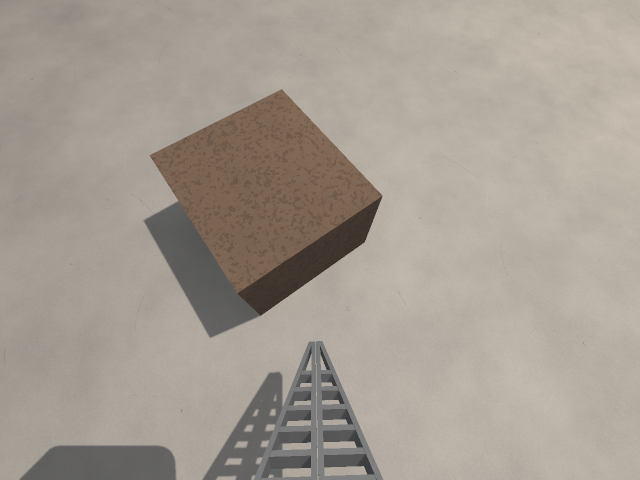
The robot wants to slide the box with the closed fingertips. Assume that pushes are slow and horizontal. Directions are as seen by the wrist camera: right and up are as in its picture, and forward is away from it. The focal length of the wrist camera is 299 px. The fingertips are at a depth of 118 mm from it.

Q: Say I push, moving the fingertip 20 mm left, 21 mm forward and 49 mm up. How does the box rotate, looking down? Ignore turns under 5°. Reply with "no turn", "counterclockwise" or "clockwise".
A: no turn
